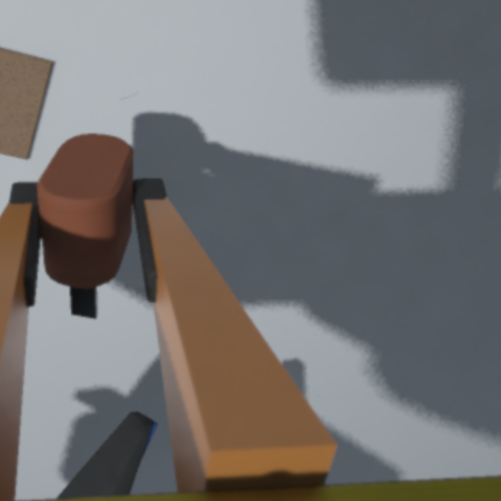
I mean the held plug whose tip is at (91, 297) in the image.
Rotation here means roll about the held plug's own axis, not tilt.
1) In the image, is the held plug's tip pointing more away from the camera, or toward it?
away

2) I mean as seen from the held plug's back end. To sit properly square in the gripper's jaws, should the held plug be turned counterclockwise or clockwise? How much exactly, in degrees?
16.3° counterclockwise
